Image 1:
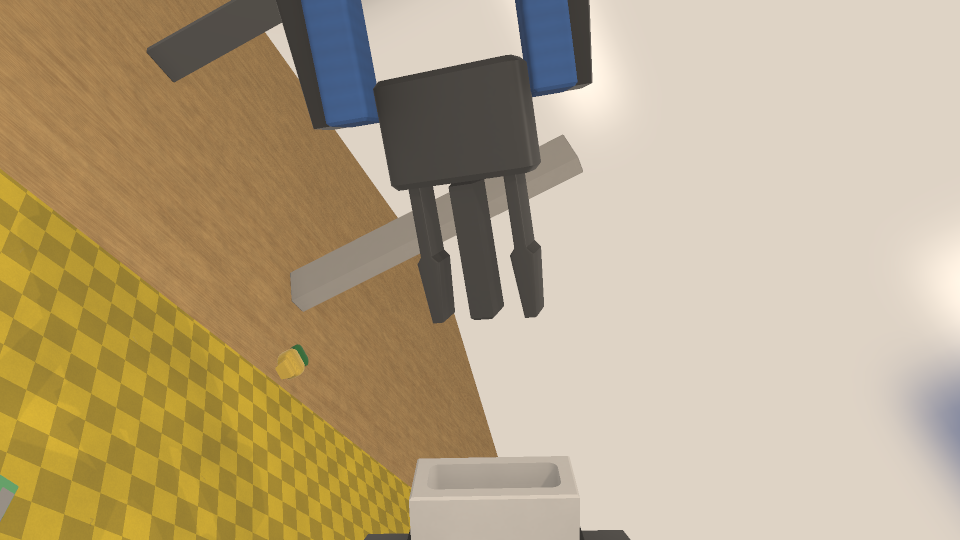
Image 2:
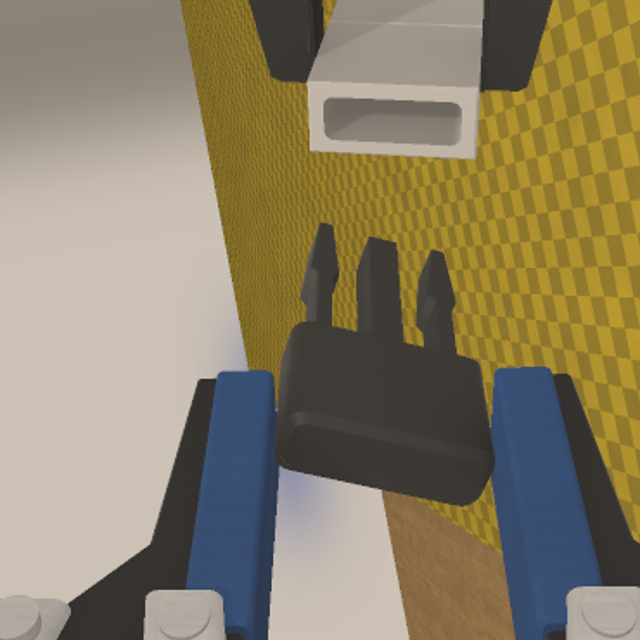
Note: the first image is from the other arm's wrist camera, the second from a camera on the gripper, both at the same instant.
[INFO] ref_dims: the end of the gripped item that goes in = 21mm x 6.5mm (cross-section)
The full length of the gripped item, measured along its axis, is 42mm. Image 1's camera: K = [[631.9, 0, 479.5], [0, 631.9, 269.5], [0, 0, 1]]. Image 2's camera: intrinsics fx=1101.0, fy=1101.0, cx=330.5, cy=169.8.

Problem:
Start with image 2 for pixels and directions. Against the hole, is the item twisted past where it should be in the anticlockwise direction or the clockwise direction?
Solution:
clockwise
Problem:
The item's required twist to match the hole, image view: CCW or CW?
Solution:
CCW
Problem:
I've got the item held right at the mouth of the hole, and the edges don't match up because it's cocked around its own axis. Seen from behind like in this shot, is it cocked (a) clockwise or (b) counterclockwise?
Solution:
a
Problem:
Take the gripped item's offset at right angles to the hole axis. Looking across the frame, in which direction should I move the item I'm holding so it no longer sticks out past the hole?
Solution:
To the left.
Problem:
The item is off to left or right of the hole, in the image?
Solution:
Right
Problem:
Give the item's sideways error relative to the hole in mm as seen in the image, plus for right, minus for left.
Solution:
+1.7 mm
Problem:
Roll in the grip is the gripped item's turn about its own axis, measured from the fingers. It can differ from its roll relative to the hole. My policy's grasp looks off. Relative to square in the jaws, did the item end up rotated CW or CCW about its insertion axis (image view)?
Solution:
CW
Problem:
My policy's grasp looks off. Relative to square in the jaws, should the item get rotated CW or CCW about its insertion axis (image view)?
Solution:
CCW
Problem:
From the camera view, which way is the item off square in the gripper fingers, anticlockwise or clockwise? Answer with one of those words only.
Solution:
clockwise
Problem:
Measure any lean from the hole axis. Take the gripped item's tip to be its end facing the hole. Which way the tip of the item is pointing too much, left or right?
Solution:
It points too much to the left.
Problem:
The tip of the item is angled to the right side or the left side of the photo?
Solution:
It is angled to the left side.
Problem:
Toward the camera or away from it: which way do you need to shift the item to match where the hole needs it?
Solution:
Toward
